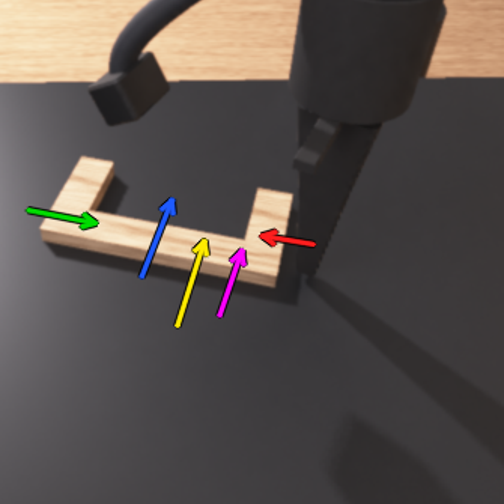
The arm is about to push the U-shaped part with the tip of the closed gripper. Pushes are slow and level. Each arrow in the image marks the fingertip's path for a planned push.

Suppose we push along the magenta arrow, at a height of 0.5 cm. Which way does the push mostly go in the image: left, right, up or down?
up

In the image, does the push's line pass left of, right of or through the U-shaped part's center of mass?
Right of it

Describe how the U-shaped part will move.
It slides, and turns counterclockwise by about 15° (seen from above).
